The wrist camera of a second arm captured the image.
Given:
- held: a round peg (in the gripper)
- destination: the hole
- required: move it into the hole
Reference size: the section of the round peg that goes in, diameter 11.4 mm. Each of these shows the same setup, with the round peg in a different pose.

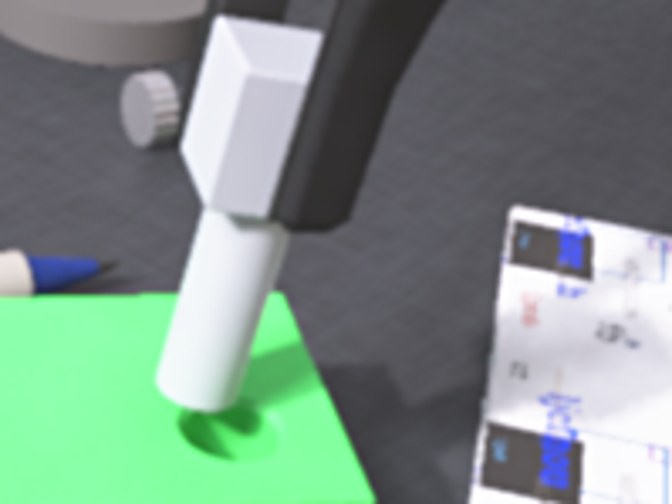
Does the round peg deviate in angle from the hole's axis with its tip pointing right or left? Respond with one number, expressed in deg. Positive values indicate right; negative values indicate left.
-7
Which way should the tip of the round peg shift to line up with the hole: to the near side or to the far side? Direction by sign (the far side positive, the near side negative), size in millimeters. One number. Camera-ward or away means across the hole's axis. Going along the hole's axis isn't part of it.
-3.2

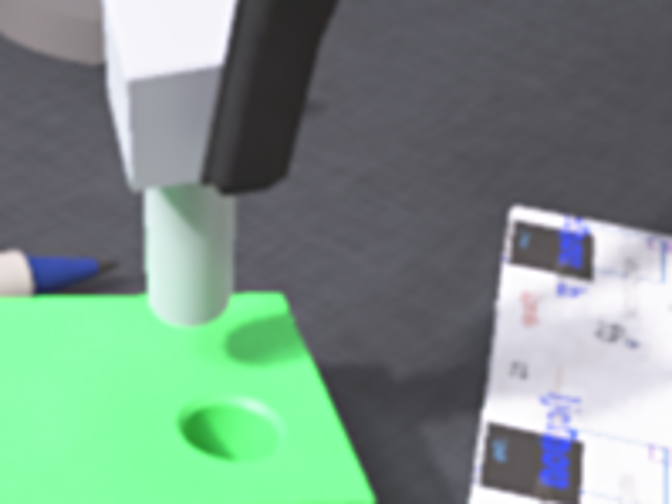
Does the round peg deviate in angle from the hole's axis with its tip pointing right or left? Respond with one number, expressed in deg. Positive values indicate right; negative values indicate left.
+5
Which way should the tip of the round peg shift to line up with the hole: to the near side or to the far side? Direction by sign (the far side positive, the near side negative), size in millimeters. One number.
-10.4

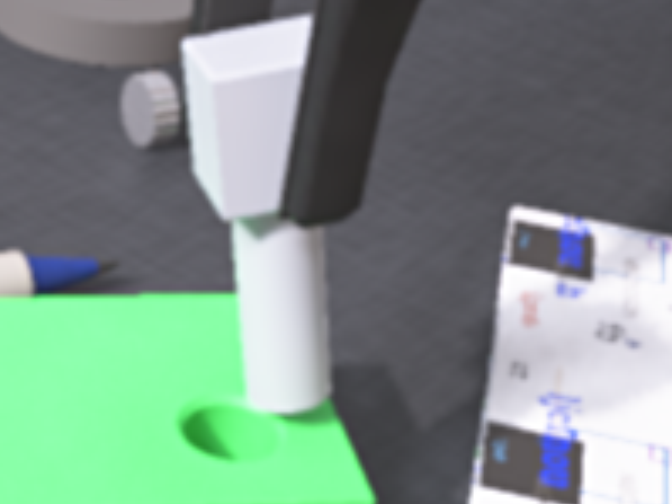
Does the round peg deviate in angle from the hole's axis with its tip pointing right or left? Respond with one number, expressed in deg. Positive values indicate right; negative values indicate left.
+14
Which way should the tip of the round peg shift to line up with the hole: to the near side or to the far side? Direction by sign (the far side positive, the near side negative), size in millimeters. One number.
-5.2

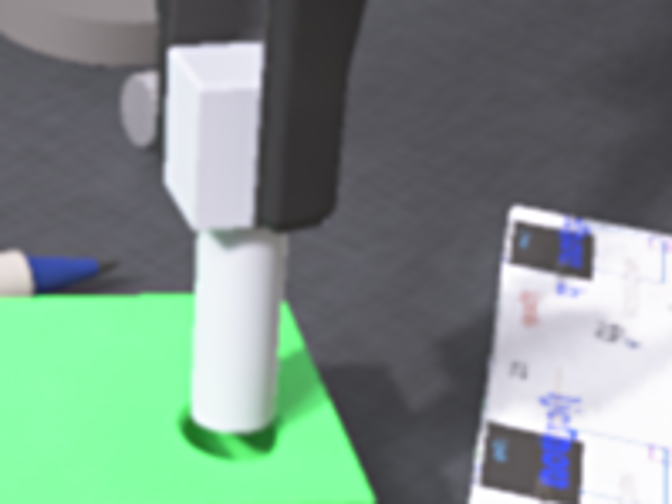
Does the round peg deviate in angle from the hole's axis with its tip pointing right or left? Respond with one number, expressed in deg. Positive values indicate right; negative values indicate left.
+6
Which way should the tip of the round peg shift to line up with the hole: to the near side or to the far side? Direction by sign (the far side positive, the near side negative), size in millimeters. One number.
-2.0

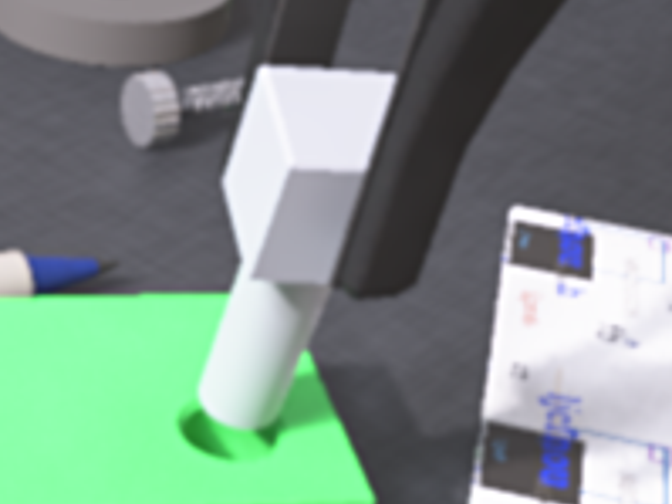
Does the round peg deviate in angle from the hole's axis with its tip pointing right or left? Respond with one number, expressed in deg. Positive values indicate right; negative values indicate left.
-7
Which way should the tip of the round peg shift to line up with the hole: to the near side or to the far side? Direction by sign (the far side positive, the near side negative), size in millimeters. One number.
-1.9

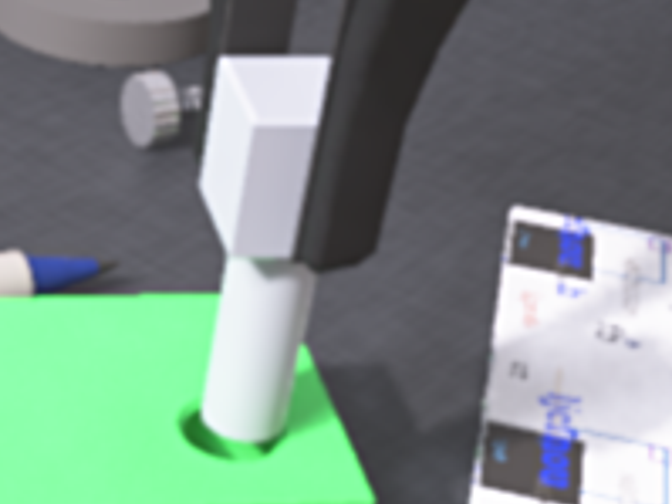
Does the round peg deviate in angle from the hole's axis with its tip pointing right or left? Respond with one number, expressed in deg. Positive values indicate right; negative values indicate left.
0
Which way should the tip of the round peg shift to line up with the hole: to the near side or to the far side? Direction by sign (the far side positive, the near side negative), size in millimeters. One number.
-1.0

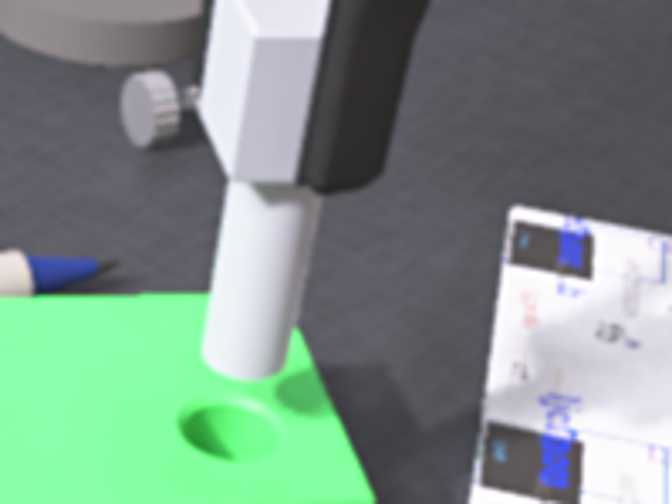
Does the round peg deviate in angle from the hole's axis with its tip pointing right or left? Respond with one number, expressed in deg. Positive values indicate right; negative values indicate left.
0
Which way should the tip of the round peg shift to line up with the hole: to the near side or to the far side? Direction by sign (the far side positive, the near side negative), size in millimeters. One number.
0.0

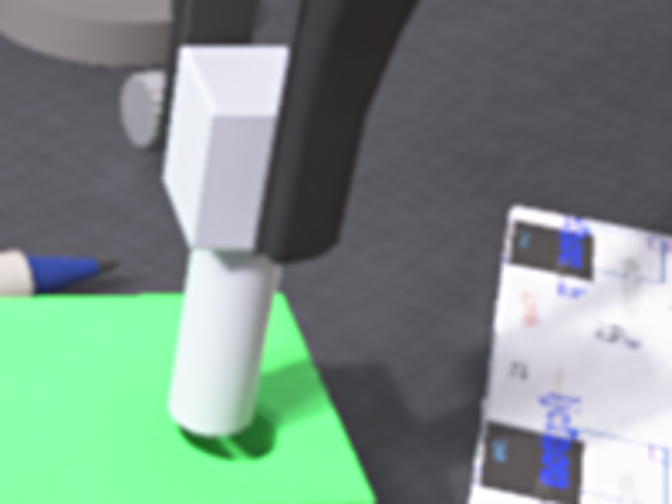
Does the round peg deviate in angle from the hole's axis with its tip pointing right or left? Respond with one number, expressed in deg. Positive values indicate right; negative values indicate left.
0
